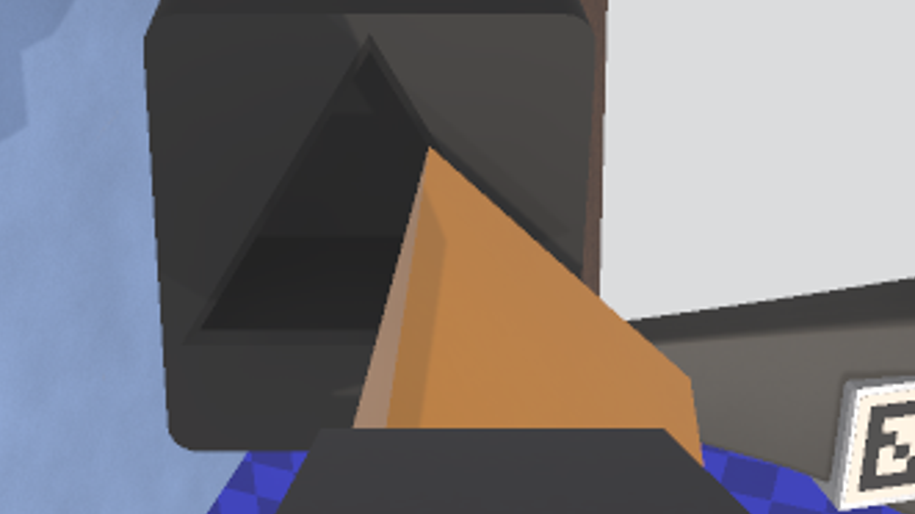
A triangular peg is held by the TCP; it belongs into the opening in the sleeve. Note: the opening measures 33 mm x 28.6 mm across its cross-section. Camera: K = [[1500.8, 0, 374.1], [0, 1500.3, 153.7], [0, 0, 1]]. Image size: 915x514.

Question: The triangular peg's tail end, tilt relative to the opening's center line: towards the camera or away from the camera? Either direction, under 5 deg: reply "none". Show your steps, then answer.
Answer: If it were straight, the triangular peg would be seen about 30° from end-on
It's seen about 32° from end-on
Its tail end leans 32 - 30 = 2° away from the camera, so its tip points towards the camera
So: none
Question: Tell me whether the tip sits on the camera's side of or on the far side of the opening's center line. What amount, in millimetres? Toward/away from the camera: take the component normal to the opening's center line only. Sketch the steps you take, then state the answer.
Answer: Tip at [488, 321], opening at [369, 247]
Gap along the axis ≈ 9.0 mm
Pushed straight in, it lands at [481, 273]
Its miss has a component of 33.8 px away from the camera
Scale that way ≈ 9.49 px/mm
Offset = 33.8 / 9.49 = 3.6 mm
So: far side, 3.6 mm
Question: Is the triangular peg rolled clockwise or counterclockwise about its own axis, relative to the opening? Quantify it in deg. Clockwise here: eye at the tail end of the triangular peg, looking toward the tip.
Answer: counterclockwise, 17 deg
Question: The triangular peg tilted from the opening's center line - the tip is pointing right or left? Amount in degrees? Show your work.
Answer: Tip at [488, 321]
10 mm back along its center line: [484, 386]
If it were straight, that would be at [496, 381]
The difference has a component of 12.5 px left
At about 12.14 px/mm, that's 12.5 / 12.14 = 1.0 mm
Its tail end leans asin(1.0 / 10) = 6° that way, so its tip points right
So: right, 6 deg
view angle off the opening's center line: 27 deg
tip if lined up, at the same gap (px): [369, 293]
